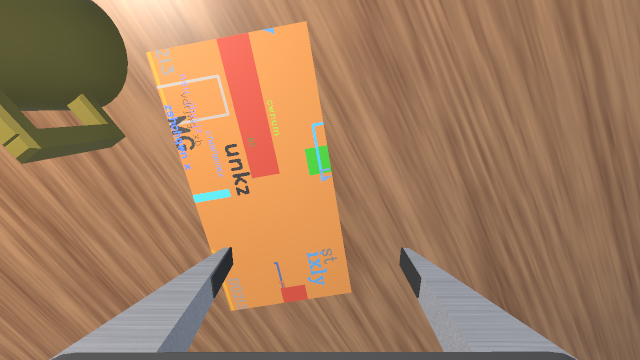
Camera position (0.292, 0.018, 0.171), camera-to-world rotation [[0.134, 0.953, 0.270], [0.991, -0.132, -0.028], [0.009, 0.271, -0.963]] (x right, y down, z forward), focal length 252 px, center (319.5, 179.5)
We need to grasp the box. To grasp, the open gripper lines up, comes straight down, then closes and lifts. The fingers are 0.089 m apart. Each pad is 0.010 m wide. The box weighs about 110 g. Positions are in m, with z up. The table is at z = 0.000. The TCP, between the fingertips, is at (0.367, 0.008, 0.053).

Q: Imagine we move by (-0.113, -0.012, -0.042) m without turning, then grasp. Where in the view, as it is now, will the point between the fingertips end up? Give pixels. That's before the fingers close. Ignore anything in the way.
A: (269, 45)

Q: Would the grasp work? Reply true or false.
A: false
